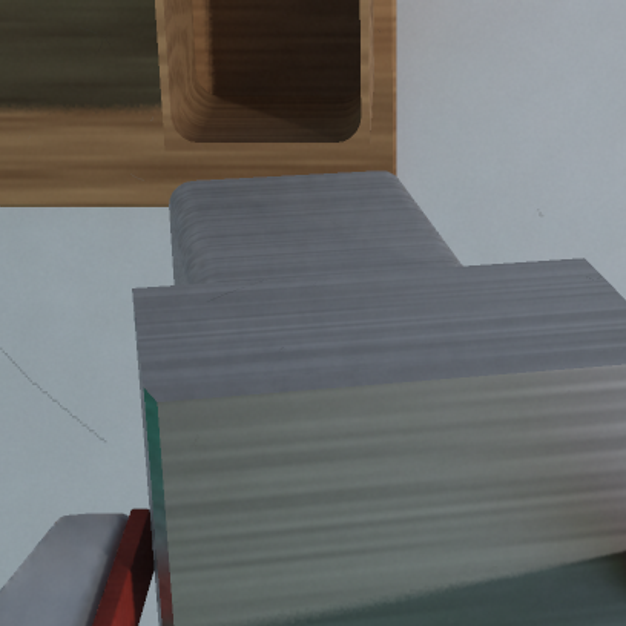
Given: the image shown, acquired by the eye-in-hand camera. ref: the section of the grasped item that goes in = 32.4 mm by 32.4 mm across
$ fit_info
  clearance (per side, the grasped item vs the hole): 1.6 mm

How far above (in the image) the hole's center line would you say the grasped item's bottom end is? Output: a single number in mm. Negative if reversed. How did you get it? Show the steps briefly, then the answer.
Tip at (290, 288), hole at (263, 47)
Gap along the axis ≈ 79.0 mm
Pushed straight in, it lands at (317, 144)
Its miss has a component of 96.6 px toward the bottom of the picture
Scale that way ≈ 5.35 px/mm
Offset = 96.6 / 5.35 = 18.1 mm
Final answer: -18.1
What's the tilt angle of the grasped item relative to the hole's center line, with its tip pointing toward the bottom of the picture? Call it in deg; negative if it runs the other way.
0
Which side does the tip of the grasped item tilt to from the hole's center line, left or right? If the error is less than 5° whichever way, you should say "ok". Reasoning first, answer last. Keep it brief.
Tip at (290, 288)
50 mm back along its center line: (351, 438)
If it were straight, that would be at (261, 444)
The difference has a component of 89.0 px right
At about 9.04 px/mm, that's 89.0 / 9.04 = 9.8 mm
Its back end leans asin(9.8 / 50) = 11° that way, so its tip points left
Final answer: left
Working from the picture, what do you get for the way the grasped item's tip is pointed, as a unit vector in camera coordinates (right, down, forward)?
[-0.20, -0.41, 0.89]
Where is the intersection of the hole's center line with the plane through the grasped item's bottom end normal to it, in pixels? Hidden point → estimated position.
(216, 162)
